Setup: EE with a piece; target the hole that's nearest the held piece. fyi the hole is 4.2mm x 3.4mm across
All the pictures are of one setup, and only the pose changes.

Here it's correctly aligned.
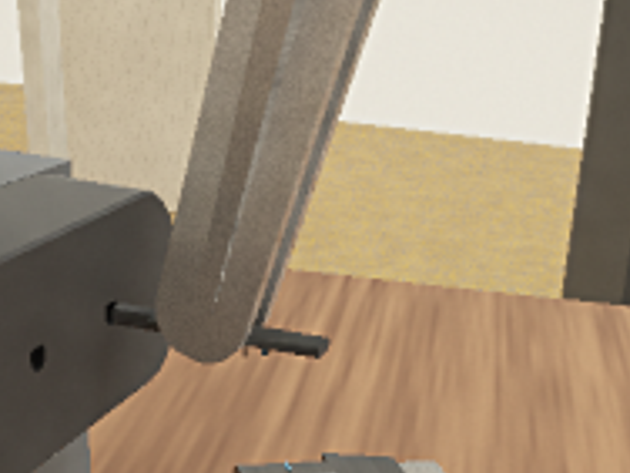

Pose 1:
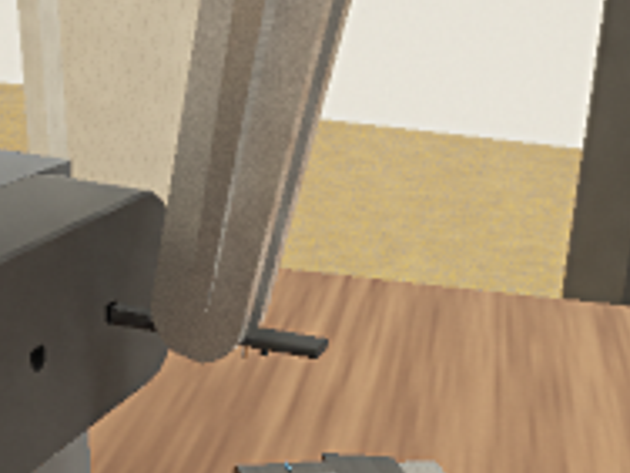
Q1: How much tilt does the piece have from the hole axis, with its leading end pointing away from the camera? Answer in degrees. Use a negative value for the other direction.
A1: 0
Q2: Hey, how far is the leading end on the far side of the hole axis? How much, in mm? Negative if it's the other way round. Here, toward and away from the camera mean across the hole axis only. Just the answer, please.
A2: 0.0
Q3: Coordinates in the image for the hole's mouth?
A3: (110, 311)
